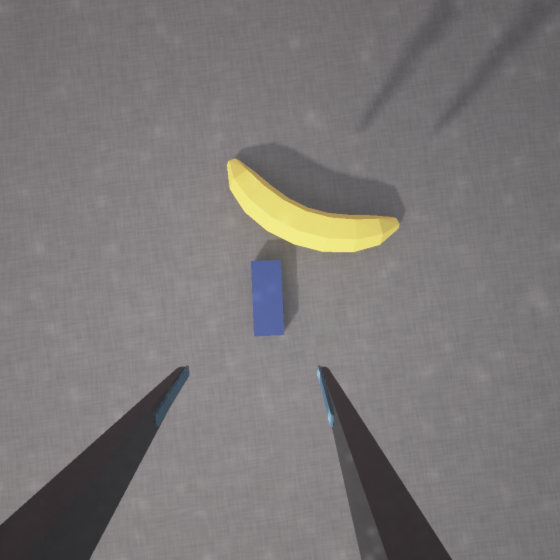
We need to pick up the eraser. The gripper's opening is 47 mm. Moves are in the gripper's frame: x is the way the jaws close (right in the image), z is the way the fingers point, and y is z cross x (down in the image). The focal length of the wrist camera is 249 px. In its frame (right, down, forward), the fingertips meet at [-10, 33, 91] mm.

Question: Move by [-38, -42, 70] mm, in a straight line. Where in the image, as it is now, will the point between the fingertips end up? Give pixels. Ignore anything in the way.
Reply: [201, 242]

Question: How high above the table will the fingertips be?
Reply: 34 mm

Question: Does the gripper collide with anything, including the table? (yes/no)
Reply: no

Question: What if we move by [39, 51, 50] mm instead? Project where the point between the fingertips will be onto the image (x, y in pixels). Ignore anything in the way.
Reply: [327, 399]

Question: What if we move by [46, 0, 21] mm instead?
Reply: [361, 343]
